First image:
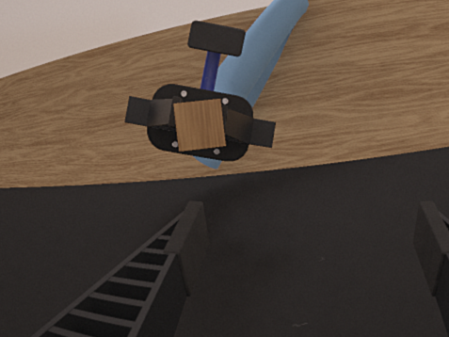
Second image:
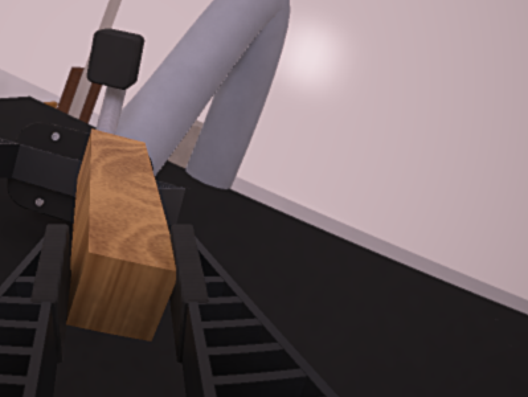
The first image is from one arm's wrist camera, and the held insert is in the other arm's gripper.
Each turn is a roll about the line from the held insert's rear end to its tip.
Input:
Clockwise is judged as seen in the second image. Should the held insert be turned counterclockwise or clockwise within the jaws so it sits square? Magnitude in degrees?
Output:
16 deg counterclockwise

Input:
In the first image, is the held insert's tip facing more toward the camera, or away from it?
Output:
Toward

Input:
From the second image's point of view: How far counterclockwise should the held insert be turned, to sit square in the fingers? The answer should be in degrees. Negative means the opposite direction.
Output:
16

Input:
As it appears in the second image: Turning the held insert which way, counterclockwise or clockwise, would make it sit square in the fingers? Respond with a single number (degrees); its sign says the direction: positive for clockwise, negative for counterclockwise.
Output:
-16
